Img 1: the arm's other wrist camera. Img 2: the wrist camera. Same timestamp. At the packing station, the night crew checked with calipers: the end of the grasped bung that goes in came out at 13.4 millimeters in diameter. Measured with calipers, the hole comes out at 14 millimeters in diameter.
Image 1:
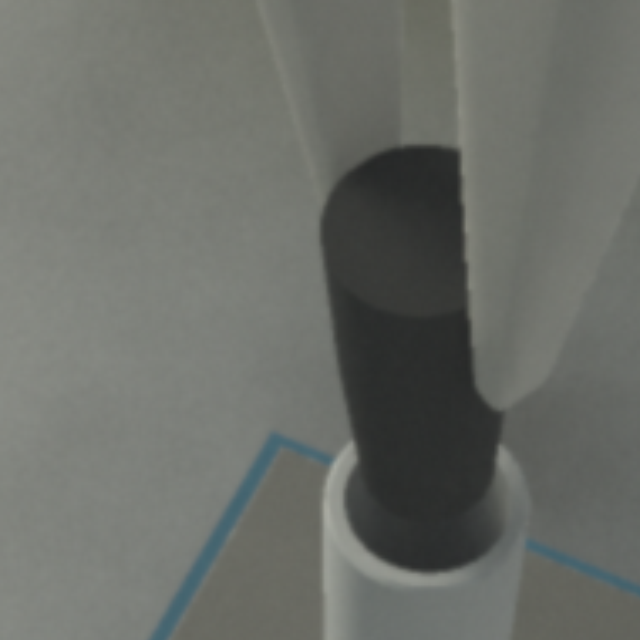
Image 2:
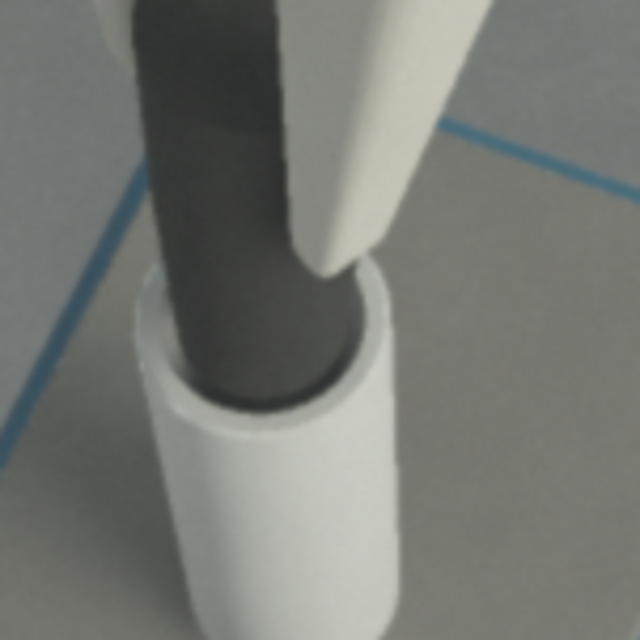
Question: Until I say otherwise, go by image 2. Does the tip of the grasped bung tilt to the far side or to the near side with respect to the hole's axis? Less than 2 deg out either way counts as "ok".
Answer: Near side

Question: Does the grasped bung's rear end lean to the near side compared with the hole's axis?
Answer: No

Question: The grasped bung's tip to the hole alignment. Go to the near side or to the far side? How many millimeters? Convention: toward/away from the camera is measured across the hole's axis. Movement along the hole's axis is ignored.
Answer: Far side, 1.8 mm

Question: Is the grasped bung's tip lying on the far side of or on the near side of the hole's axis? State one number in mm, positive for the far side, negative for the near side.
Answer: -1.8

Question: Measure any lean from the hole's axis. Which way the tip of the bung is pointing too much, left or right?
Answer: It points too much to the left.

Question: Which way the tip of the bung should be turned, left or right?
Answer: It should be turned to the right.
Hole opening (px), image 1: (427, 500)
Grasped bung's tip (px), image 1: (427, 461)
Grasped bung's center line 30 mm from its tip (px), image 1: (422, 251)
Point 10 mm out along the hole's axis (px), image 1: (432, 434)
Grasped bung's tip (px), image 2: (260, 321)
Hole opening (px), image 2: (261, 319)
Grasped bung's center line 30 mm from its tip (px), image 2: (258, 52)
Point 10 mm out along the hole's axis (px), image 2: (253, 247)
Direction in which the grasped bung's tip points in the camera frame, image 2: [0.02, 0.37, 0.93]
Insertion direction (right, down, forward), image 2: [0.07, 0.32, 0.95]
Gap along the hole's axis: 3.2 mm
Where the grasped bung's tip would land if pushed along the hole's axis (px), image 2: (263, 343)
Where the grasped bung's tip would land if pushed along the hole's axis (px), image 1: (426, 482)
